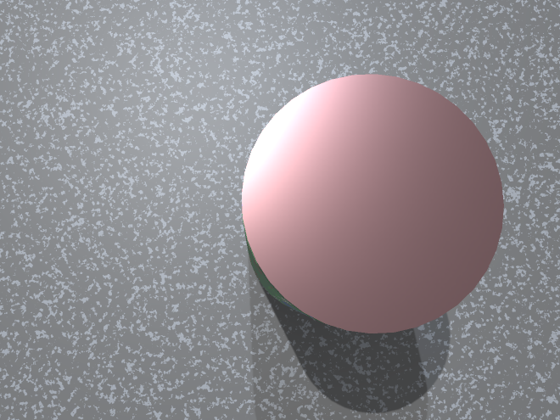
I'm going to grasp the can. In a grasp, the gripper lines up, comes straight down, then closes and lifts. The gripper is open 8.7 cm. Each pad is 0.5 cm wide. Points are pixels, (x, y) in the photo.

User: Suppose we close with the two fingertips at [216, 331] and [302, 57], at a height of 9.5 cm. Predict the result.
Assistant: It slips out as the fingers close.
